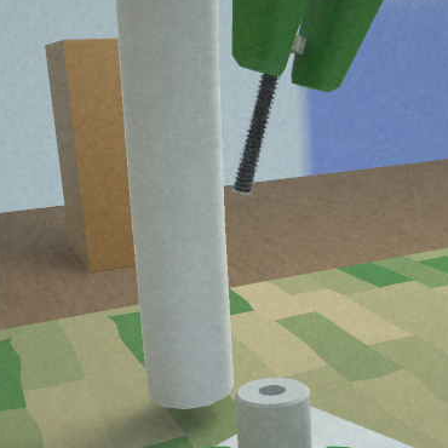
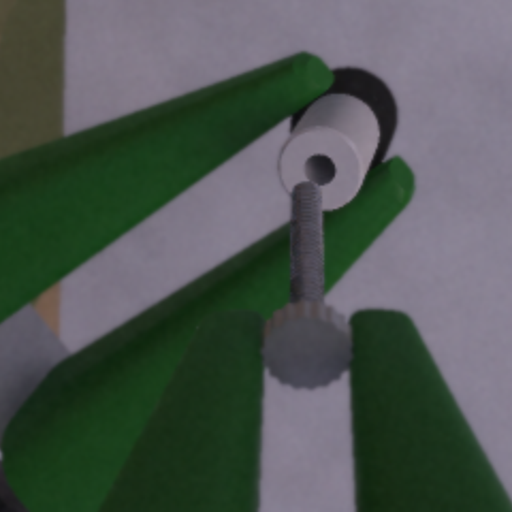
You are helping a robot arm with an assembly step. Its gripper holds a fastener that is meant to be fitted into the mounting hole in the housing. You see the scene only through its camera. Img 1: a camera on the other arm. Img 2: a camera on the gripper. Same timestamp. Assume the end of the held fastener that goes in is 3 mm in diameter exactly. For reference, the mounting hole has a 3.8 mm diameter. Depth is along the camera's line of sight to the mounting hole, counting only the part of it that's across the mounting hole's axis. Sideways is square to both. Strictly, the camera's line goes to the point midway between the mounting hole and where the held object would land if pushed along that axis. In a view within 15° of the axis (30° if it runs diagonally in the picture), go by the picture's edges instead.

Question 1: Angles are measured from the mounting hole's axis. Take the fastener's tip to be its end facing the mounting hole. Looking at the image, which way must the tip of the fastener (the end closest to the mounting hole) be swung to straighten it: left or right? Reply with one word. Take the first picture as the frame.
right
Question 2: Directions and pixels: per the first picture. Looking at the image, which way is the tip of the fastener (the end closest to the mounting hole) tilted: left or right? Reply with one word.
left
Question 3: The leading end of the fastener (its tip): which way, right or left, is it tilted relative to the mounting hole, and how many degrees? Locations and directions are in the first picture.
Left, 17°
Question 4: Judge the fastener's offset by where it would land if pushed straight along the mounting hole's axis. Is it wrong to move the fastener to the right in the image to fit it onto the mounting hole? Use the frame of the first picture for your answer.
No
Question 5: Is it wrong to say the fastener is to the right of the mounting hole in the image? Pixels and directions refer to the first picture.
Yes
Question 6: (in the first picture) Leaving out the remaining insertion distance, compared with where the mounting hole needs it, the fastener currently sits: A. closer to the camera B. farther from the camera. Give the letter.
B
